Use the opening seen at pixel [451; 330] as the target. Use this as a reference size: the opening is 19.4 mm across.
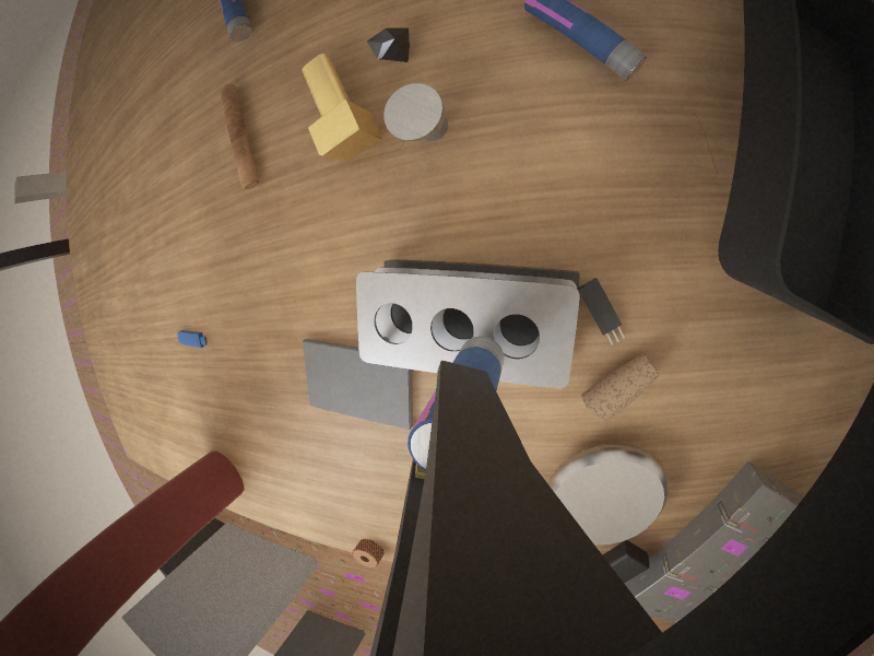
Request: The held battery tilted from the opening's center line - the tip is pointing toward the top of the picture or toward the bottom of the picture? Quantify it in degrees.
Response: Up, 1°
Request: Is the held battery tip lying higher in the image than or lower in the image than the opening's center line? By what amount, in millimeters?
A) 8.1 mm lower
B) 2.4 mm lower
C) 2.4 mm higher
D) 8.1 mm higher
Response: A
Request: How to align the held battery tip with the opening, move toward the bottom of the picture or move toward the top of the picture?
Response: Up
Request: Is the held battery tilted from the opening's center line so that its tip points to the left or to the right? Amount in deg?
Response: Left, 3°
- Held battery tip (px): [481, 357]
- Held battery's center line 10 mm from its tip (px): [478, 366]
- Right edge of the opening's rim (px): [473, 332]
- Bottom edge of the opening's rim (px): [451, 351]
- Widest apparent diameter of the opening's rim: 45 px
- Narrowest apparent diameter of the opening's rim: 41 px
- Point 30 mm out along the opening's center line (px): [428, 352]
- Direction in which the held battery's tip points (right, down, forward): [0.24, -0.29, 0.93]
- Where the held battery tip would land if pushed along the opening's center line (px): [485, 351]
